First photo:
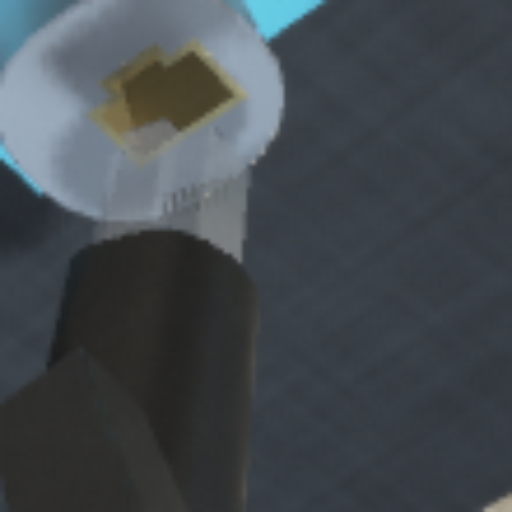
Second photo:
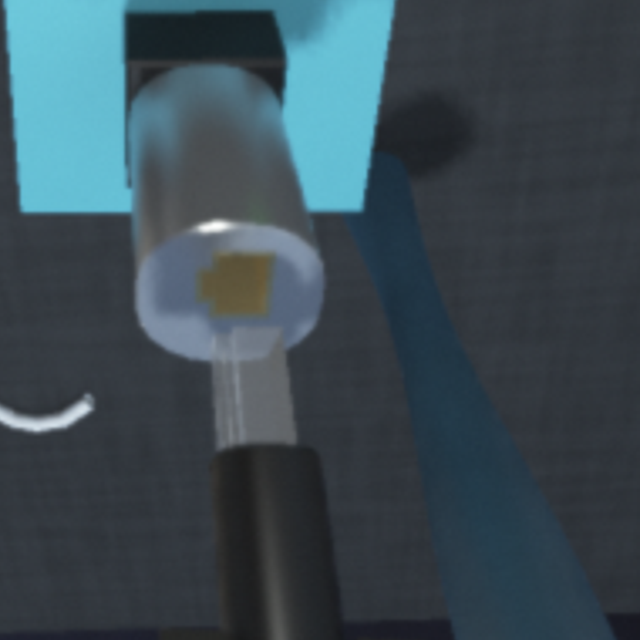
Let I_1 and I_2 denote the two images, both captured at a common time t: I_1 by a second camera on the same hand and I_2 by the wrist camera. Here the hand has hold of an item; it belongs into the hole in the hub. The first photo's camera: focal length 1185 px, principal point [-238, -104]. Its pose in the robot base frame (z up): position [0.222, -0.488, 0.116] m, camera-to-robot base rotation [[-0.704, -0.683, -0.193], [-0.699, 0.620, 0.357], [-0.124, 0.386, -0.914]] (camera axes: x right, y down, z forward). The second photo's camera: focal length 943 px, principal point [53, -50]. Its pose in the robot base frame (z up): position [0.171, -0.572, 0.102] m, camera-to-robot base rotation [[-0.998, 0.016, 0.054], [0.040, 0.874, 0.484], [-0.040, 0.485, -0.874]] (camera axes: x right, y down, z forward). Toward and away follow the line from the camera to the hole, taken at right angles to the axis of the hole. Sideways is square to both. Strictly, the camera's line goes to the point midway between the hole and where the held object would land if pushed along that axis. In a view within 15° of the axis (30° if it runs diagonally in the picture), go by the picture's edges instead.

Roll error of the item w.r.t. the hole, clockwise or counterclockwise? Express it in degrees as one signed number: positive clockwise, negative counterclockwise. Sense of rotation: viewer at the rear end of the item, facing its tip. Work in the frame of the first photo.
3
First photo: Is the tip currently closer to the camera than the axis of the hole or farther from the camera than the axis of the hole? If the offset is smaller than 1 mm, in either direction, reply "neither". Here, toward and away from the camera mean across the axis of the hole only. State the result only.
neither
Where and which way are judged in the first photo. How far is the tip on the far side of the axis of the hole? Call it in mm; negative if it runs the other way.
0.5
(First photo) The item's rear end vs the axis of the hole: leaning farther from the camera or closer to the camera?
Farther
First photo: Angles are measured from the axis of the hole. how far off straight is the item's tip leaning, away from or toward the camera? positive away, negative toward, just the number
-8°
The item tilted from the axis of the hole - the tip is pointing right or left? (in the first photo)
Right
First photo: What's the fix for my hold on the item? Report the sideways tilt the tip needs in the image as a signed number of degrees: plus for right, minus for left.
-19°
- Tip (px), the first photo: [178, 159]
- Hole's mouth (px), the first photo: [166, 105]
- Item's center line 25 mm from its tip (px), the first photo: [147, 376]
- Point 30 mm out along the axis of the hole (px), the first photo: [233, 299]
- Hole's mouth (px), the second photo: [241, 285]
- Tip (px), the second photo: [251, 340]
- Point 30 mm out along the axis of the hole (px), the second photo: [274, 481]
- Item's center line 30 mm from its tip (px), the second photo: [277, 595]
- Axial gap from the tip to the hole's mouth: 9.1 mm
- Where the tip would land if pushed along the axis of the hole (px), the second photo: [242, 288]
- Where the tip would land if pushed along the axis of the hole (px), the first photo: [161, 110]
